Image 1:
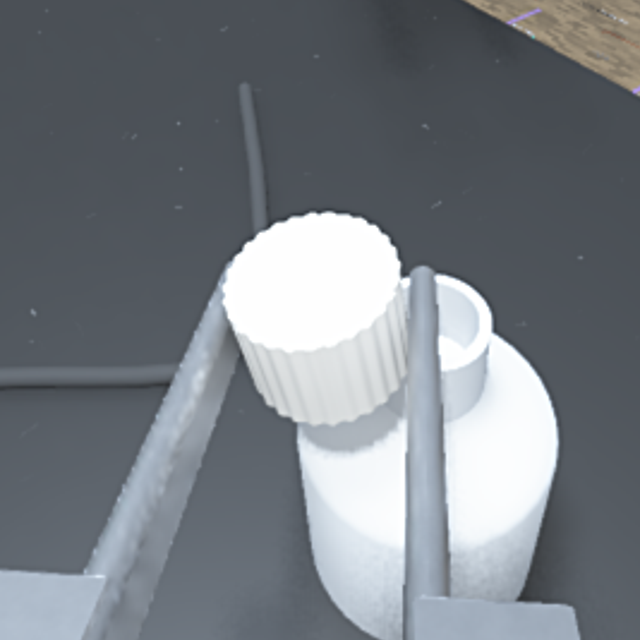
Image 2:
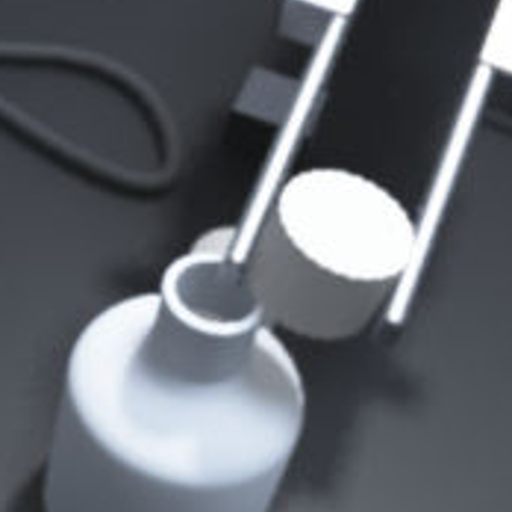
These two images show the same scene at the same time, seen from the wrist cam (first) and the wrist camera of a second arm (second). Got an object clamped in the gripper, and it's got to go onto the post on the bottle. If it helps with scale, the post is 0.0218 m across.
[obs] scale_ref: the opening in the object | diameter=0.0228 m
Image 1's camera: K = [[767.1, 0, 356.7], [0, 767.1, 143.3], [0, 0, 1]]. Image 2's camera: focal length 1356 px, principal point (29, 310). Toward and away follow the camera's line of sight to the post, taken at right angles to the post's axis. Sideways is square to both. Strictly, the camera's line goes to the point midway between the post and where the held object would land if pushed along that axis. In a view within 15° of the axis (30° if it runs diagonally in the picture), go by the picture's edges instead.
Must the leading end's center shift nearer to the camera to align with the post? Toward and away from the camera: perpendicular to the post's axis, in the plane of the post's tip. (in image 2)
Yes

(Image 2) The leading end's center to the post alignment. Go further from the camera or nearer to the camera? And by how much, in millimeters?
Nearer, 8.6 mm
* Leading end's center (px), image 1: (331, 351)
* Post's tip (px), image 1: (431, 318)
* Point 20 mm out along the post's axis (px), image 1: (435, 240)
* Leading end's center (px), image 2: (310, 285)
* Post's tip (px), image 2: (215, 291)
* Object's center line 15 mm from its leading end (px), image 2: (338, 238)
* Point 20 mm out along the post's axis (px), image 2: (237, 224)
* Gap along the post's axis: 1.9 mm
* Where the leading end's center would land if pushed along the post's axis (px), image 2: (307, 291)
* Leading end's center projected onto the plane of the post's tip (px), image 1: (332, 358)

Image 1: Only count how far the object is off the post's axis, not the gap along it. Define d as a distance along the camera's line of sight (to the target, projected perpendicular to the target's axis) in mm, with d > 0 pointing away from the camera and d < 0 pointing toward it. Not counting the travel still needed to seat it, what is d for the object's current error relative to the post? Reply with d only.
-8.7

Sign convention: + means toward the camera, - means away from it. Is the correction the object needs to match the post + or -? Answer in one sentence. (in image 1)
The correction is -.
